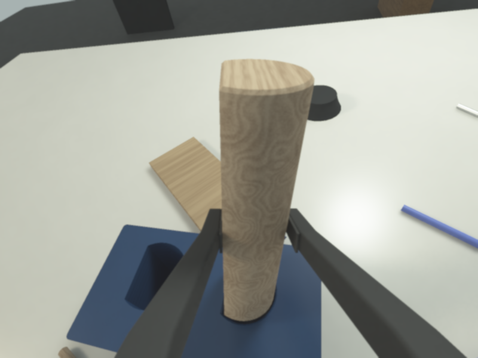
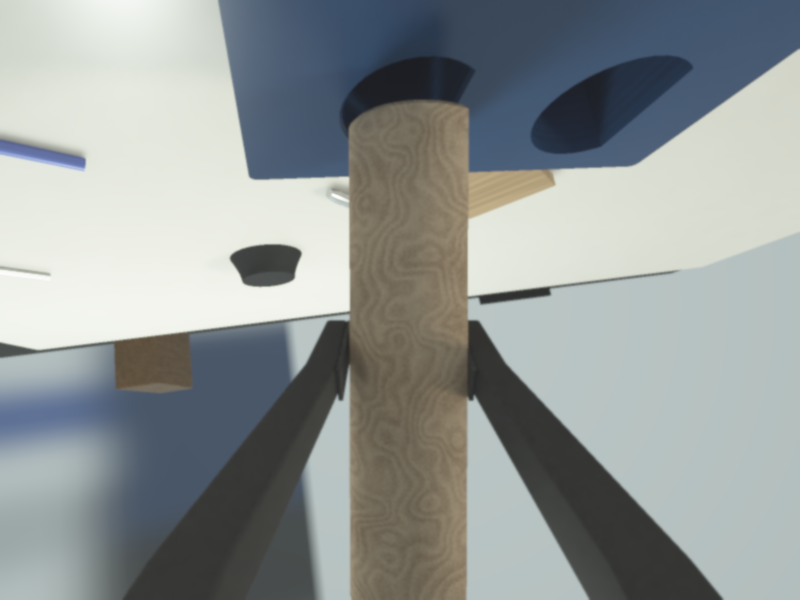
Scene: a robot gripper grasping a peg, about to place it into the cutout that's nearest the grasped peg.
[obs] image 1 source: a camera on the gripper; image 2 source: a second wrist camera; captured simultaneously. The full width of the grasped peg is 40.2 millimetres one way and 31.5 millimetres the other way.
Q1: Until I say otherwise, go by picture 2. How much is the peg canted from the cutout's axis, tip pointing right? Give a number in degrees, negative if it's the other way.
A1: +11.1
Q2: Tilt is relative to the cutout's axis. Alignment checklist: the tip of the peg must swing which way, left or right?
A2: left
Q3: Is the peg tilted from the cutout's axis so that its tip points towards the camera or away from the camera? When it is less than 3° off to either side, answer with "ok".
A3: Towards
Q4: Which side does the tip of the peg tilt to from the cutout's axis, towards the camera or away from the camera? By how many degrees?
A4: Towards, 11.7°
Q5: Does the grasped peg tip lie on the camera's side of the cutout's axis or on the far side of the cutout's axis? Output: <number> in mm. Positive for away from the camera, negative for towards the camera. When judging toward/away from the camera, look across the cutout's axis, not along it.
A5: -2
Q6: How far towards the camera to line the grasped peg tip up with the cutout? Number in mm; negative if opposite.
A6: -2
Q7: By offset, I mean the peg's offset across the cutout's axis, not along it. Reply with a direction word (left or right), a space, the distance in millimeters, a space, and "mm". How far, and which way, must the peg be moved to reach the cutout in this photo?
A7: left 1 mm
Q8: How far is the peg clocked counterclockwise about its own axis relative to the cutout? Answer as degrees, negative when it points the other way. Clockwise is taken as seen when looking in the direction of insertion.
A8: +13.8
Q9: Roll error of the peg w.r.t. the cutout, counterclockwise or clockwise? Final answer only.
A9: Counterclockwise
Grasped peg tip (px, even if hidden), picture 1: (242,289)
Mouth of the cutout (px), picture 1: (244,289)
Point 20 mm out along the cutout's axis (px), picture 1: (240,279)
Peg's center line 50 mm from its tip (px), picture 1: (245,238)
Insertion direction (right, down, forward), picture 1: [0.15, 0.63, 0.76]
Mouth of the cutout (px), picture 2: (412,112)
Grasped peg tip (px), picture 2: (418,128)
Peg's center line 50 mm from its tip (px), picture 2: (418,302)
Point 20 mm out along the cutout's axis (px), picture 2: (423,173)
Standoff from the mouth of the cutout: 7 mm
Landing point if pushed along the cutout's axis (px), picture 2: (414,107)
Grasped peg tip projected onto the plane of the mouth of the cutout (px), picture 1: (243,293)
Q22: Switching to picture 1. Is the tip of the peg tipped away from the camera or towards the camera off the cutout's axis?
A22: Towards
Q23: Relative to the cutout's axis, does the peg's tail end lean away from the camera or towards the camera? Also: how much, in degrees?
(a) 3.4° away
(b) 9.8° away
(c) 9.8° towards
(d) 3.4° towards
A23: b
